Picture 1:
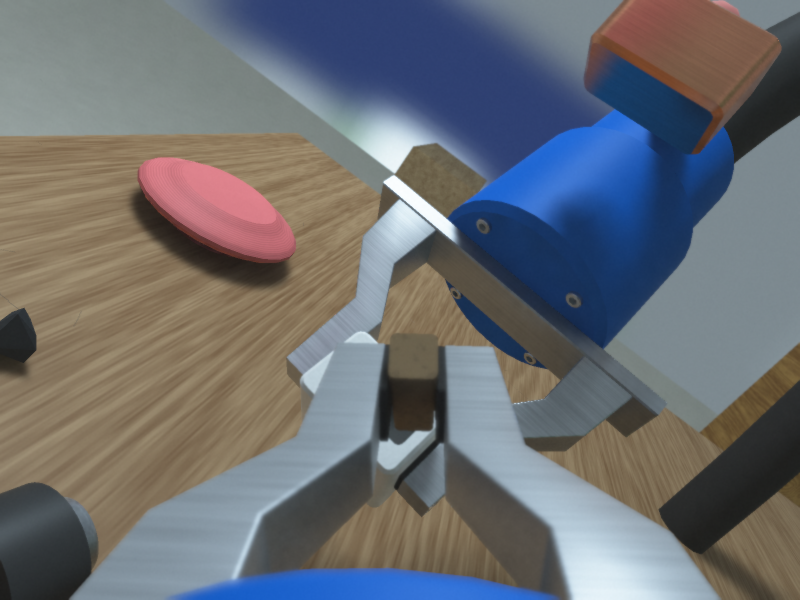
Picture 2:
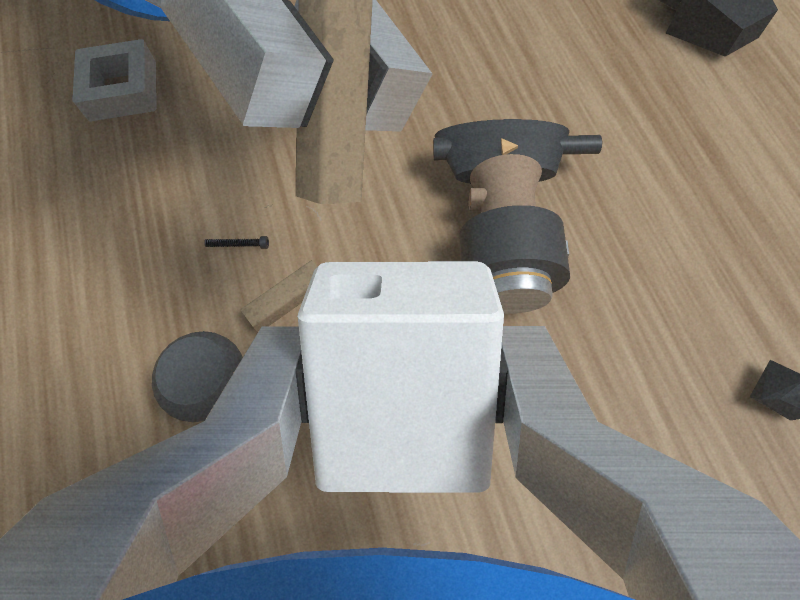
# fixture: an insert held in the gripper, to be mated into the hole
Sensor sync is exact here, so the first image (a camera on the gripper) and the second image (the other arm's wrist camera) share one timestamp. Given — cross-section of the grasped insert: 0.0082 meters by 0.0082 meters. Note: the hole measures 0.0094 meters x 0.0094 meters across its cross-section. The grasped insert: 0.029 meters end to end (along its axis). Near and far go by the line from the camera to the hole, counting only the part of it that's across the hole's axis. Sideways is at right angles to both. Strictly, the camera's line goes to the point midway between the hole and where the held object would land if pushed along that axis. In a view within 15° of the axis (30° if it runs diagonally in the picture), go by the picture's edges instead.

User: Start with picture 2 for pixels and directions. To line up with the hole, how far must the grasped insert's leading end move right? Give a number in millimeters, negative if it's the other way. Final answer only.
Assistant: 3
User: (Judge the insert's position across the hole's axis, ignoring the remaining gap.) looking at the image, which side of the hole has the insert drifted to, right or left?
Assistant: left
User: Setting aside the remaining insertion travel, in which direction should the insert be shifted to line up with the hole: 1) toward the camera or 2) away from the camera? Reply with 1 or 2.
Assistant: 1
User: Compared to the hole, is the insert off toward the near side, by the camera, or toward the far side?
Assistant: Toward the far side, 2 mm.
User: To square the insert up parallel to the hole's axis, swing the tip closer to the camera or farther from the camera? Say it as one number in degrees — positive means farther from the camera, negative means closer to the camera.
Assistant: 7
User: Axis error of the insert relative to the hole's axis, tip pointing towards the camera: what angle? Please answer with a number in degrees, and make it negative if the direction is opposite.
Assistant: 7
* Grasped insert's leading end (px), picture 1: (414, 412)
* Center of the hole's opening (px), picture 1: (398, 420)
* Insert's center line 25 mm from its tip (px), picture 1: (413, 365)
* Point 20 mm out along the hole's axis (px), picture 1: (410, 387)
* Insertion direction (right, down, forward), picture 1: [-0.13, 0.52, 0.84]
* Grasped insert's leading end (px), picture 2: (328, 198)
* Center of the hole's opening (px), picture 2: (353, 286)
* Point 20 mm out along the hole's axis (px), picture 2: (347, 168)
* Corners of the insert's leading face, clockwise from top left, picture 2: (292, 195), (334, 193), (364, 201), (321, 204)
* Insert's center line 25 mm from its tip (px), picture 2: (334, 27)
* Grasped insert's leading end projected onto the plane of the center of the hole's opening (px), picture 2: (334, 282)
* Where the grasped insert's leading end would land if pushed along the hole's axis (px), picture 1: (404, 434)
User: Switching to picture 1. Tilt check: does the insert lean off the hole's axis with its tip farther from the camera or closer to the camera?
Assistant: Farther
